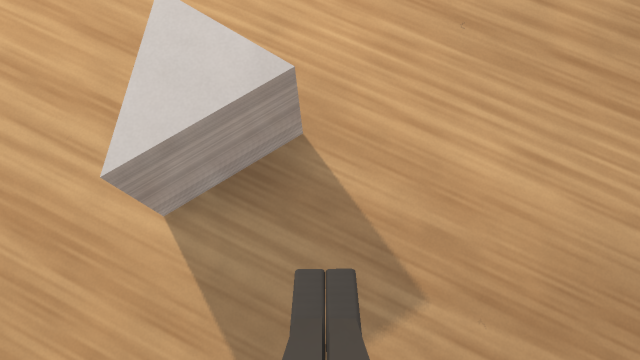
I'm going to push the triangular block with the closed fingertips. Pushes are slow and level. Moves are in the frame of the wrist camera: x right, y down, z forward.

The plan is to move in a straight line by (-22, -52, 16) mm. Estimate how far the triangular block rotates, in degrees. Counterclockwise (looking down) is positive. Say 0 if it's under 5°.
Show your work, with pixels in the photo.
The push goes from (325, 279) to (245, 82).
In the photo, it goes mostly up.
The center of mass is at (207, 110). Projected to the push's height, it's at (197, 93).
The push's line passes right of the center of mass.
Pushing up, right of the center of mass, turns it counterclockwise.
Answer: 26

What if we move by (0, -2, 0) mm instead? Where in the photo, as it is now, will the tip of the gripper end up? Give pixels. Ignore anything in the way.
(325, 269)
